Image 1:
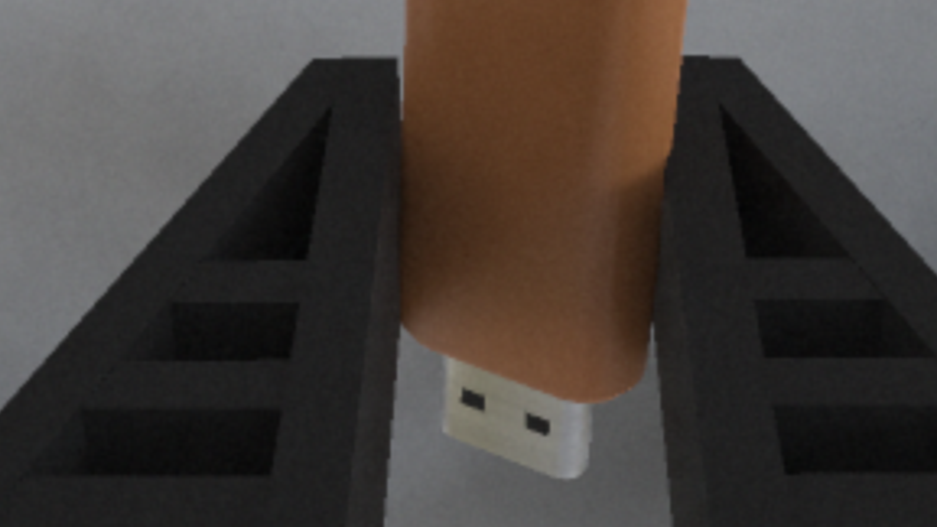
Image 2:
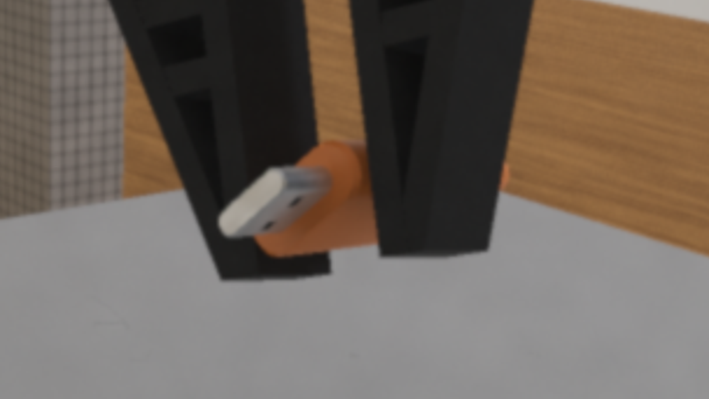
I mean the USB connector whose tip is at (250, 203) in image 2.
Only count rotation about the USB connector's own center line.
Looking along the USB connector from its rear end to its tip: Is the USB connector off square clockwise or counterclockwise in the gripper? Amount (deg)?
26° clockwise
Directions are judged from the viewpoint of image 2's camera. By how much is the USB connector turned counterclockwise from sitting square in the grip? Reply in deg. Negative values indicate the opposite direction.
26
